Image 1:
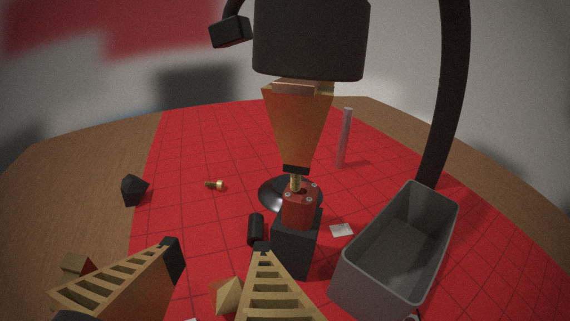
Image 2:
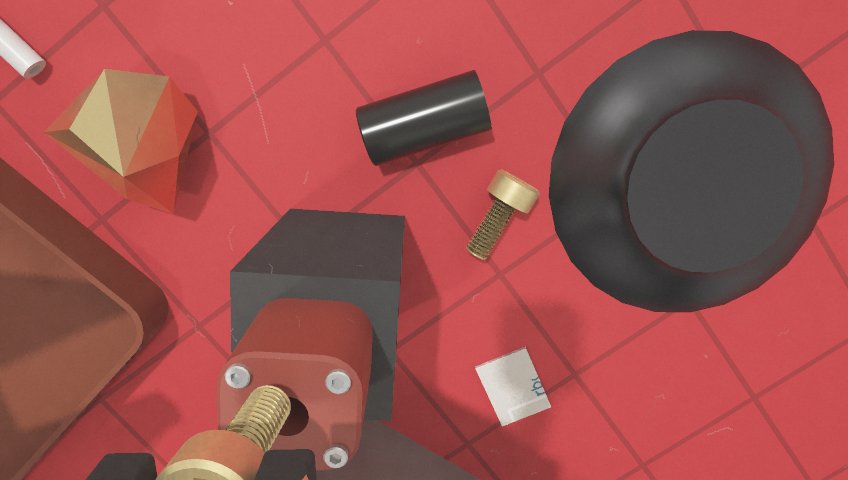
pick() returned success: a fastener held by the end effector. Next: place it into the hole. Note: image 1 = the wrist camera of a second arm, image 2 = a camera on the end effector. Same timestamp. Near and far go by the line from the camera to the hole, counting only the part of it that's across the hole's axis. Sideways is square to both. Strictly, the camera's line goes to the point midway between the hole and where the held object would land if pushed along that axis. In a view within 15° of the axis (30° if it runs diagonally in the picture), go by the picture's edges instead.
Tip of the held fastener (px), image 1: (295, 188)
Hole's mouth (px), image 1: (301, 191)
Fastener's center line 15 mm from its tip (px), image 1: (296, 175)
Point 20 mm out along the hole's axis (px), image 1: (303, 172)
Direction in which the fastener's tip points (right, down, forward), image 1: [-0.03, 0.80, 0.60]
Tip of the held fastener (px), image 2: (270, 403)
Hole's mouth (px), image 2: (286, 416)
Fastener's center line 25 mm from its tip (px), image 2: (224, 475)
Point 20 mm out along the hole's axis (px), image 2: (265, 471)
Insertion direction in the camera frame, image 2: [-0.01, -0.26, 0.96]
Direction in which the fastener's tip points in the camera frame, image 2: [0.09, -0.26, 0.96]
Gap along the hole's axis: 3.9 mm
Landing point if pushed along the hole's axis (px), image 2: (274, 394)
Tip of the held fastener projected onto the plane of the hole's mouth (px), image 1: (295, 191)
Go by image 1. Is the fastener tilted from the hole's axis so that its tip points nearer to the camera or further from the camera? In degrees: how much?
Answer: Further, 6°
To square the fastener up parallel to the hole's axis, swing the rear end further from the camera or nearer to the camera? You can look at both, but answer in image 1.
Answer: Further
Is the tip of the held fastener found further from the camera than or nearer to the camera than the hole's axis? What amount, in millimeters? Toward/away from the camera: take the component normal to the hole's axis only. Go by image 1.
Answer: Nearer, 1.7 mm
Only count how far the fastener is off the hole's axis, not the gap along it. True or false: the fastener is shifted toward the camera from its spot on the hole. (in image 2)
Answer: True
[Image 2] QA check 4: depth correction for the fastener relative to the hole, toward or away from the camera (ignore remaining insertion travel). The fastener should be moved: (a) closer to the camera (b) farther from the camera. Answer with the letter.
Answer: b
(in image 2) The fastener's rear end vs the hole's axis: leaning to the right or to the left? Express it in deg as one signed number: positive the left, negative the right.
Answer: +5
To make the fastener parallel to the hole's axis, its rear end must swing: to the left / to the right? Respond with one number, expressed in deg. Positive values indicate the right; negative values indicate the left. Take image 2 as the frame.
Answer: +5
